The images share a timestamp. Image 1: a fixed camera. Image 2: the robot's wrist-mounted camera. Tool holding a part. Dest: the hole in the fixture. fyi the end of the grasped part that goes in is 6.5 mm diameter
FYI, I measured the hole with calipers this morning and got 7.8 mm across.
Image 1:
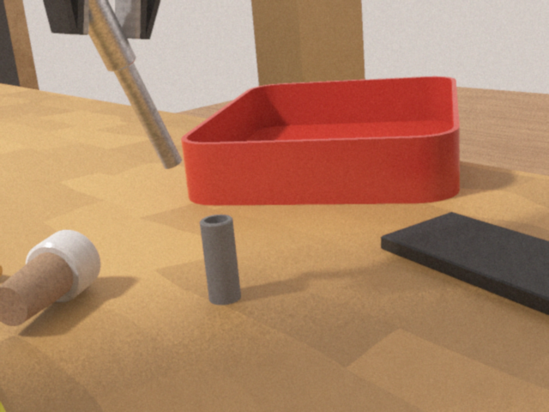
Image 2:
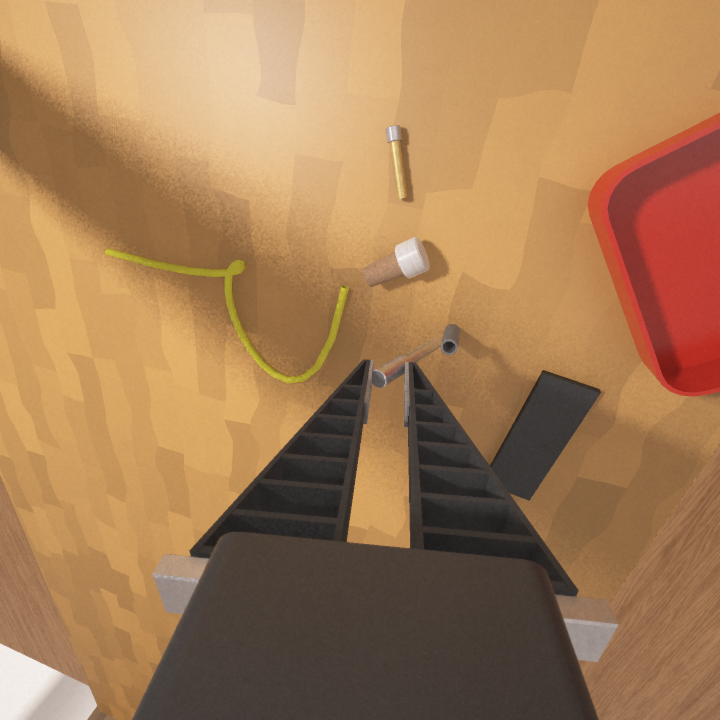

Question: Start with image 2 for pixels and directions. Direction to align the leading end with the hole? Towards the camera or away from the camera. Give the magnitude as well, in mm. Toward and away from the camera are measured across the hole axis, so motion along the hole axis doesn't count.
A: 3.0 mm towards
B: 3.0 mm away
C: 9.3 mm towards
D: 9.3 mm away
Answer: D
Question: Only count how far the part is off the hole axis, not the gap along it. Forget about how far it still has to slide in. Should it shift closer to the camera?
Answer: No
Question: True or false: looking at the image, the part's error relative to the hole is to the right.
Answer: False
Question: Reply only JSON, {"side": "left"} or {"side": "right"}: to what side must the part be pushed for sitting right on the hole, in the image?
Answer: {"side": "right"}
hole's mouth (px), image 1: [216, 219]
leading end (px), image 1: [172, 163]
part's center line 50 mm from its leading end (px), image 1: [99, 19]
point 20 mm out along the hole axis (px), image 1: [209, 159]
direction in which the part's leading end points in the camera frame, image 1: [0.35, 0.78, 0.51]
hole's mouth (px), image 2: [449, 347]
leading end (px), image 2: [436, 342]
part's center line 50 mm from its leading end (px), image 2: [388, 372]
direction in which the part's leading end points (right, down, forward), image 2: [0.60, -0.32, 0.73]
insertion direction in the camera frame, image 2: [0.28, -0.42, 0.87]
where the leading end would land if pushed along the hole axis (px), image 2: [440, 330]
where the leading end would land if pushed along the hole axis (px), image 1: [180, 220]
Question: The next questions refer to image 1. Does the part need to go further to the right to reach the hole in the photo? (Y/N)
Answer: Y
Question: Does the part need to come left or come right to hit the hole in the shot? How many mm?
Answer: Right, 11.5 mm
